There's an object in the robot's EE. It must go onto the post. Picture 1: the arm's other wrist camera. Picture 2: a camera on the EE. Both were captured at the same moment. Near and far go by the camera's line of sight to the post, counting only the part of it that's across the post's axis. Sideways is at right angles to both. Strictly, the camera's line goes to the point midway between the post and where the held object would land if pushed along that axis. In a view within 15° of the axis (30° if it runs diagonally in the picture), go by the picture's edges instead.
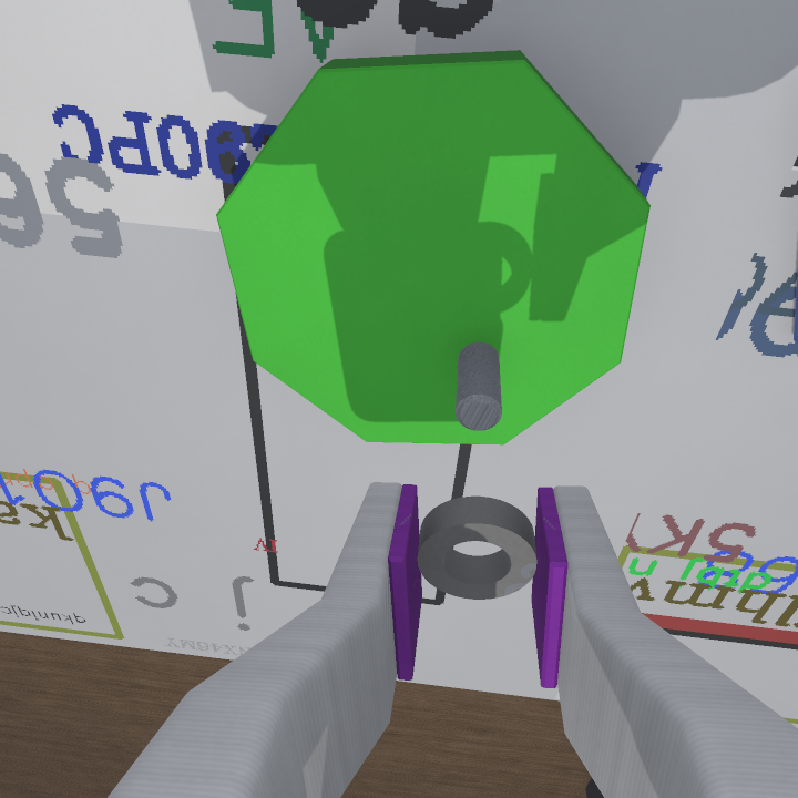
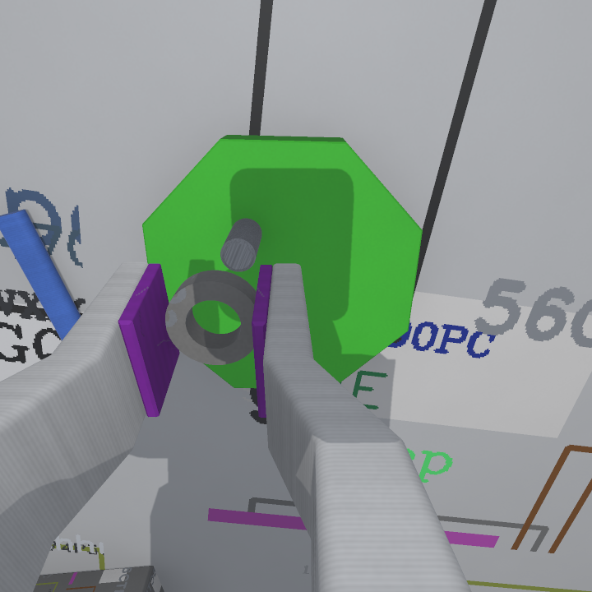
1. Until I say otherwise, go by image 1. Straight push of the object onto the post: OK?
Yes. It's lined up and straight, so guide it straight on.
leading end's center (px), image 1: (476, 534)
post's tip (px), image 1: (478, 416)
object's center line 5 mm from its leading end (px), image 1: (476, 559)
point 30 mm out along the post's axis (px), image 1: (478, 528)
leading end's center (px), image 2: (218, 311)
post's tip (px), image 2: (237, 256)
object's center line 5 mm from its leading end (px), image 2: (214, 323)
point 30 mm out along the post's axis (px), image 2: (218, 306)
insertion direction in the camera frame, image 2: [-0.01, -0.43, 0.90]
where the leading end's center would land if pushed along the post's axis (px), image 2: (238, 258)
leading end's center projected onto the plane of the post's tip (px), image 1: (476, 415)
